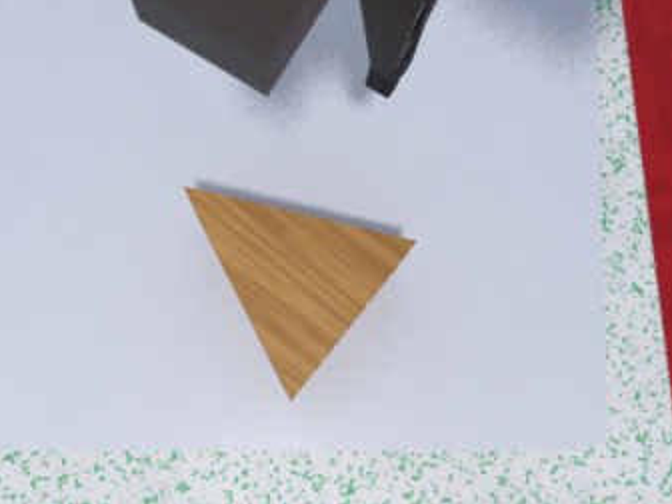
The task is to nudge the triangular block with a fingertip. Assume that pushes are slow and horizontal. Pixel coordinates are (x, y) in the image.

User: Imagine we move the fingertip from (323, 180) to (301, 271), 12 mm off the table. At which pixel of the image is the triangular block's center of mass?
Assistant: (296, 287)

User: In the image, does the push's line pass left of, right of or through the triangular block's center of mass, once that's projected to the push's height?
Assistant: Through it

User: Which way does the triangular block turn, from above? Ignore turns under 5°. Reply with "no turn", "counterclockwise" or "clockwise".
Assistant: no turn
